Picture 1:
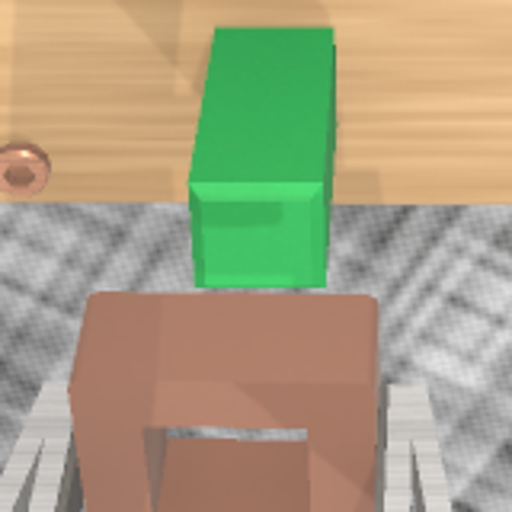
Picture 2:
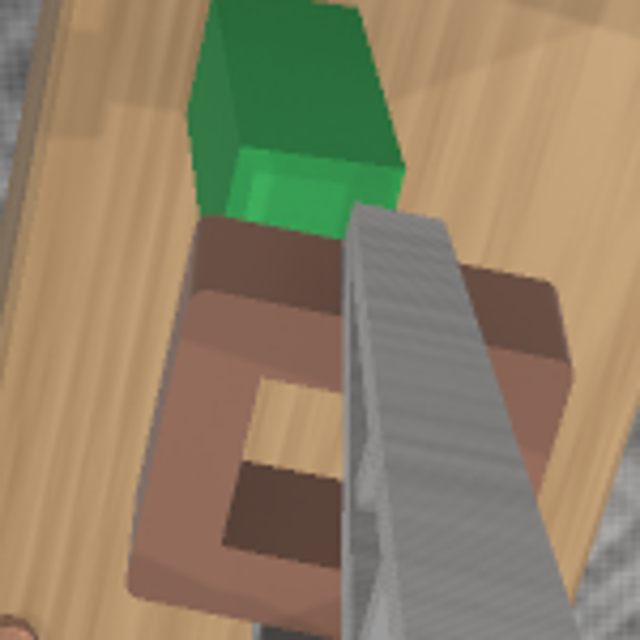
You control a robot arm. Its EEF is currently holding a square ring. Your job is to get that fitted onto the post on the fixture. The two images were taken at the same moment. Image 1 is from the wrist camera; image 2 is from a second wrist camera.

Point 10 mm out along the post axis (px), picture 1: (247, 323)
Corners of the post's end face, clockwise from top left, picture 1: (200, 200), (309, 200), (312, 286), (205, 286)
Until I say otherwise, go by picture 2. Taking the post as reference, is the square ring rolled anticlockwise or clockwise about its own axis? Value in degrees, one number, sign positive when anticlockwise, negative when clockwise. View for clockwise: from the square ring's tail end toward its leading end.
0.0
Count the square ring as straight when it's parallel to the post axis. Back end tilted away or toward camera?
toward
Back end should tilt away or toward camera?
away
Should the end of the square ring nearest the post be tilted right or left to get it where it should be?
left
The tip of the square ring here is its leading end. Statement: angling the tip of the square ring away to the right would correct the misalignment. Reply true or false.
false
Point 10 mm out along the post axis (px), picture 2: (325, 325)
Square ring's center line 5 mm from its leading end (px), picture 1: (233, 441)
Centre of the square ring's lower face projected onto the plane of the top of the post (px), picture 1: (257, 244)
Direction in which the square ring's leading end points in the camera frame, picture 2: [0.10, -0.37, 0.93]
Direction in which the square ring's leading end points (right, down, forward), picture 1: [0.00, -0.57, 0.82]
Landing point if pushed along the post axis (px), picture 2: (307, 238)
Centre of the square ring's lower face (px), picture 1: (239, 388)
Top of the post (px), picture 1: (257, 244)
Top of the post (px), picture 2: (307, 238)
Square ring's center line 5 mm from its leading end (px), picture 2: (341, 446)
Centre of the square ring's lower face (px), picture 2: (340, 396)
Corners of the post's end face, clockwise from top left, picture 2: (255, 171), (388, 190), (359, 303), (228, 285)
